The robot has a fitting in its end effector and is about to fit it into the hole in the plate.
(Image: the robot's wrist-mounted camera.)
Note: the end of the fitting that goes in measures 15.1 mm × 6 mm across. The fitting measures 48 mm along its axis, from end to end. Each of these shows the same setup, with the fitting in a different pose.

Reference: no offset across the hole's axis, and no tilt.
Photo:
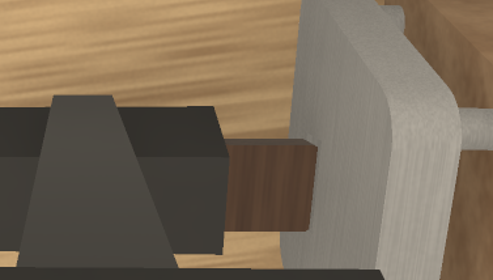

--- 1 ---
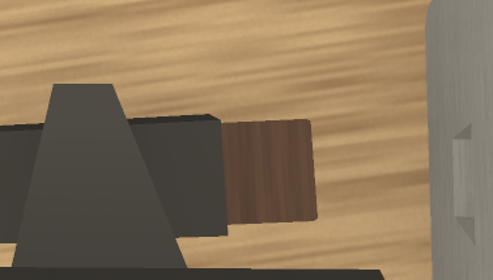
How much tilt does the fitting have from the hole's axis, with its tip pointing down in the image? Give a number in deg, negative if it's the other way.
-3.1

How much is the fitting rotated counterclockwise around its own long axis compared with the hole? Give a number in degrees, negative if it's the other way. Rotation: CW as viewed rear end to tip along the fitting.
0.2
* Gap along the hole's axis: 22 mm

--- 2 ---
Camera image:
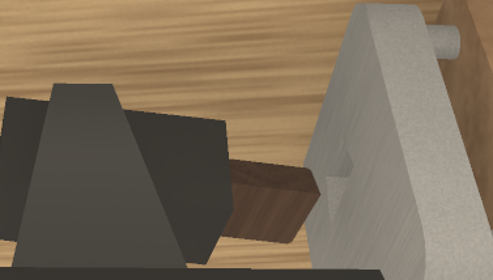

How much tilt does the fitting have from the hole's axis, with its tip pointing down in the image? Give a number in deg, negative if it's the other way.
4.6

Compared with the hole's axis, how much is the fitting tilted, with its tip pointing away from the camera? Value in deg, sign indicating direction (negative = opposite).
6.0

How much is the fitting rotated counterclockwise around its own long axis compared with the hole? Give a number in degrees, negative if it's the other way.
-0.2
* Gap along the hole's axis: 6 mm

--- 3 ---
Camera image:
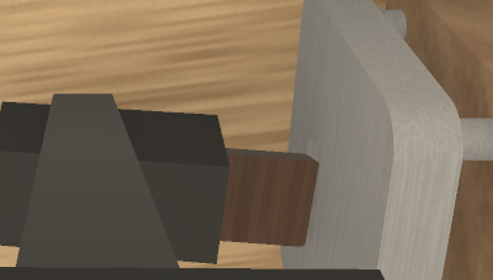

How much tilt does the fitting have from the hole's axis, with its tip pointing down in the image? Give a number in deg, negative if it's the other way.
3.8

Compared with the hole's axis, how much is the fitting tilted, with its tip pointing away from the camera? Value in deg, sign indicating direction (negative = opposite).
-0.1

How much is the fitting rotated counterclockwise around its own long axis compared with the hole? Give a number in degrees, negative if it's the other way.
1.0
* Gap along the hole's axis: 1 mm

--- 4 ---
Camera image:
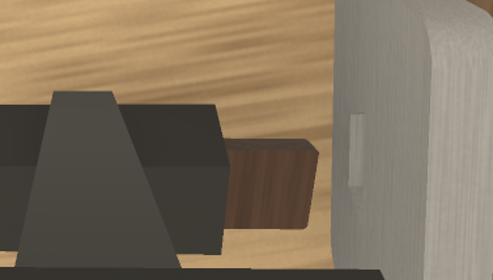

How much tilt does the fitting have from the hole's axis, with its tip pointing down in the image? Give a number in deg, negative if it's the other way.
1.0

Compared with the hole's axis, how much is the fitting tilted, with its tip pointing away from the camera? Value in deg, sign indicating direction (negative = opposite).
2.7

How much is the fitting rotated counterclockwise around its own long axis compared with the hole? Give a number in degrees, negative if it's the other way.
-17.1
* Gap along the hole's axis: 6 mm

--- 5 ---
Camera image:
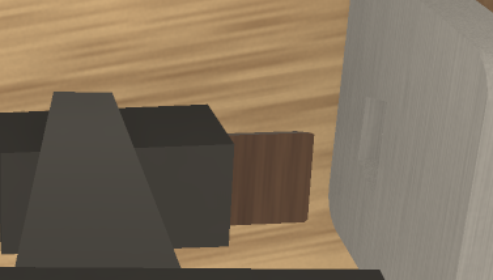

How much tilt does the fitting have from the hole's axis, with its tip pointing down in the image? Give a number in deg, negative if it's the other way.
0.1

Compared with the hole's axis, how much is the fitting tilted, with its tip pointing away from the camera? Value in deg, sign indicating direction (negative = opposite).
1.3

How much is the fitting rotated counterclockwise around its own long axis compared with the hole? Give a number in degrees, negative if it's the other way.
5.8
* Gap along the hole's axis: 12 mm

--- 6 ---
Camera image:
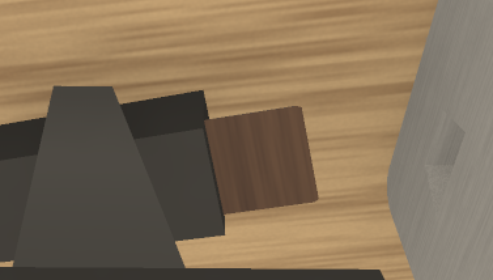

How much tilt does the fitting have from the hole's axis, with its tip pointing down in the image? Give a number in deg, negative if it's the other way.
-8.6

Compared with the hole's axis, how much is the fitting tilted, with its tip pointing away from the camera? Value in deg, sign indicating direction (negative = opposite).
-13.1

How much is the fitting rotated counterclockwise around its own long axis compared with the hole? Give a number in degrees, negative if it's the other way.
23.2
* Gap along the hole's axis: 20 mm

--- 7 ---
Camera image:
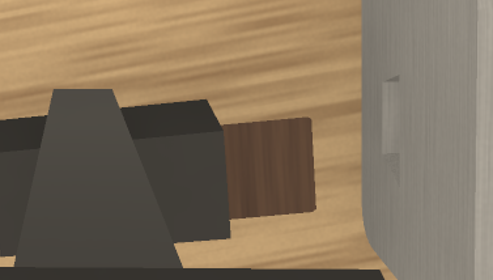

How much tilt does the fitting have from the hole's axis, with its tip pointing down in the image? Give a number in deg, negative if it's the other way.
-3.1

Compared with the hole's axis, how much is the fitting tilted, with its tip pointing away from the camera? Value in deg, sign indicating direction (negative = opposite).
-0.8

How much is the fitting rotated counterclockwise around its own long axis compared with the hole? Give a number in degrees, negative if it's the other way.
-2.9
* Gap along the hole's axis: 13 mm
